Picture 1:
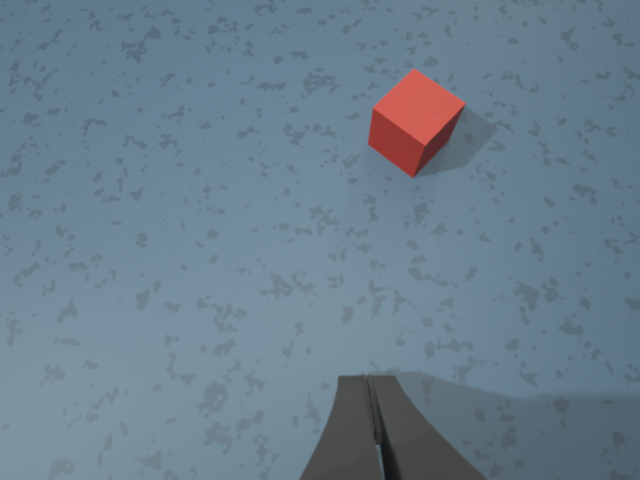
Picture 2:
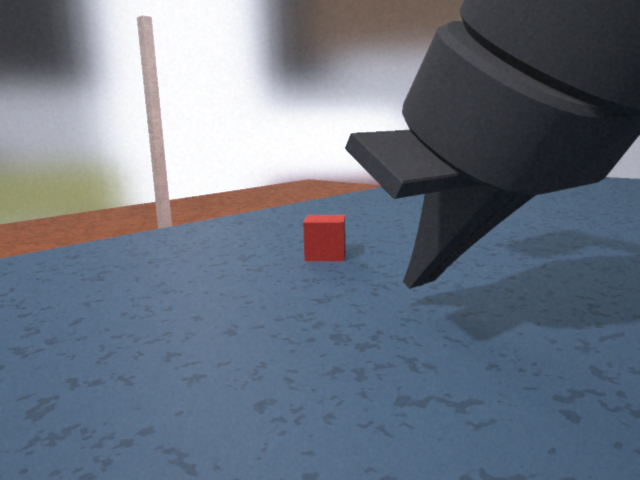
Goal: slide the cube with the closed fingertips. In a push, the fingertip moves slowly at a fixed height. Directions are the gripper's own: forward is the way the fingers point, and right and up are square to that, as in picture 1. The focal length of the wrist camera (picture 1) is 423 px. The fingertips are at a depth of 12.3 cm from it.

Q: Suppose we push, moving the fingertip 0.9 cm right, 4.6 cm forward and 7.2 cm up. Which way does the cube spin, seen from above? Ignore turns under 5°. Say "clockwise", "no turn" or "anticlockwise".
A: clockwise

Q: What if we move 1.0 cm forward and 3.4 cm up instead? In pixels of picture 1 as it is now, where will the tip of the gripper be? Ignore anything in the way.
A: [364, 257]
